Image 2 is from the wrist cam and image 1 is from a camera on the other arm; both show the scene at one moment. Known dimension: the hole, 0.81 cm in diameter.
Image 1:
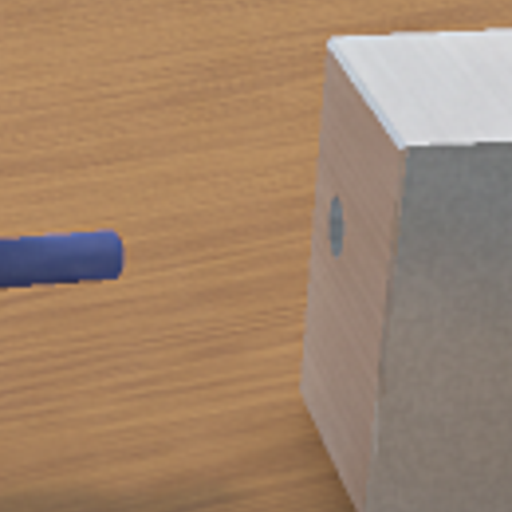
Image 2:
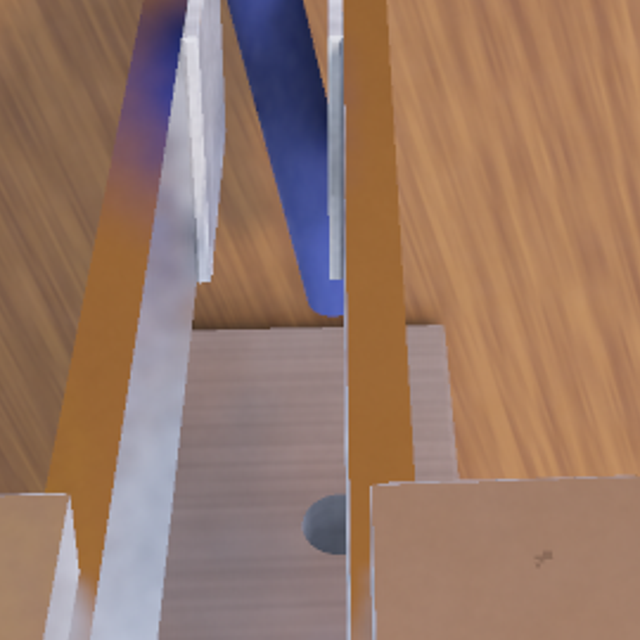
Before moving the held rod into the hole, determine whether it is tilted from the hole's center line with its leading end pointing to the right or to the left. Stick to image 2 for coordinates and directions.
right

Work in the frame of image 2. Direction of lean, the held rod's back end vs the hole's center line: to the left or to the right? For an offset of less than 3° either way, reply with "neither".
left

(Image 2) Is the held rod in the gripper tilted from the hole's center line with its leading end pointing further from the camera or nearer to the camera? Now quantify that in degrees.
3° further

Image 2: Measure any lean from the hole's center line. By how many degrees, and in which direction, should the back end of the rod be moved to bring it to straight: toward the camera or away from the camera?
3°, away from the camera

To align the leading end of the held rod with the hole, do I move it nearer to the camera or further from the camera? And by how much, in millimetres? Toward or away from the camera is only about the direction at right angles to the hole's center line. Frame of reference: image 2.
3 mm nearer

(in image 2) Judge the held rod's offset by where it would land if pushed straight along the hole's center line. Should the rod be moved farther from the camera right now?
No

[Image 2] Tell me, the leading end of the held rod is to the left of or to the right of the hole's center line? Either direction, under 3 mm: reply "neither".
neither

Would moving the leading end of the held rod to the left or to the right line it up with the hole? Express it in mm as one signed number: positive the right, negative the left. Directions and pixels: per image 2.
0
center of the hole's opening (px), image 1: (336, 226)
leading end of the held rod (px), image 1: (117, 254)
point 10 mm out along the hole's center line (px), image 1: (260, 230)
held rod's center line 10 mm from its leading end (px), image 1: (44, 260)
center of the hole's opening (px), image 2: (340, 523)
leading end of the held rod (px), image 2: (340, 296)
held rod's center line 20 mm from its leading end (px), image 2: (300, 138)
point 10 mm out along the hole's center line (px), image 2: (340, 454)
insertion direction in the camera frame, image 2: [-0.03, 0.89, 0.46]
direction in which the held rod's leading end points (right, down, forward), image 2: [0.15, 0.85, 0.51]
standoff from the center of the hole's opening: 29 mm
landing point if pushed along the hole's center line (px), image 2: (340, 505)
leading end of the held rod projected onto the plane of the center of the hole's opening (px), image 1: (334, 244)
